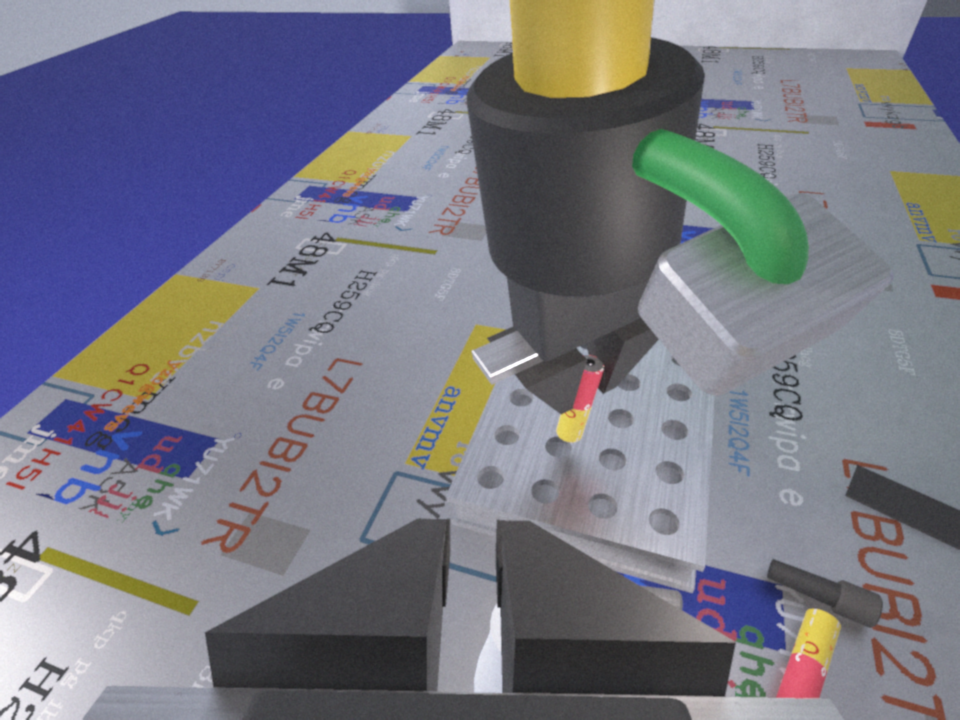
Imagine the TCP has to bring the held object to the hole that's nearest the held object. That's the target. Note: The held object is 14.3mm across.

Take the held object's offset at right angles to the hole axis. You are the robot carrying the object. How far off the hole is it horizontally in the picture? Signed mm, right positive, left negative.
+5.4 mm
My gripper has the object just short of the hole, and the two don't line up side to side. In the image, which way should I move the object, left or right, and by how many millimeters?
Left, 5.4 mm
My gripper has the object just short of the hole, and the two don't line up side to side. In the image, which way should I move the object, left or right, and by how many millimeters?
Left, 5.4 mm
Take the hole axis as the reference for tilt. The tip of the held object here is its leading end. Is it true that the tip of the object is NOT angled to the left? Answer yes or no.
no
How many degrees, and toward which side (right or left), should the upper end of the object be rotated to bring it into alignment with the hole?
8° to the left
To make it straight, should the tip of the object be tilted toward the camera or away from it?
The tip should be tilted 6° away from the camera.
